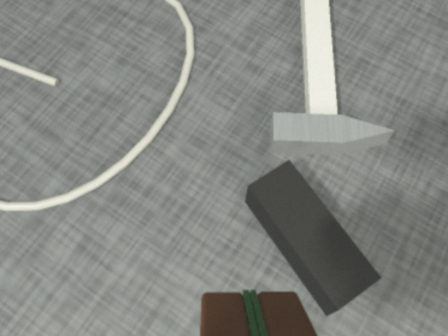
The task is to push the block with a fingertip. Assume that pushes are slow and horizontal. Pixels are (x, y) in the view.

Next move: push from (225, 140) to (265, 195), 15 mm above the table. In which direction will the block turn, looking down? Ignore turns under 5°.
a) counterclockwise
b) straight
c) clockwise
b
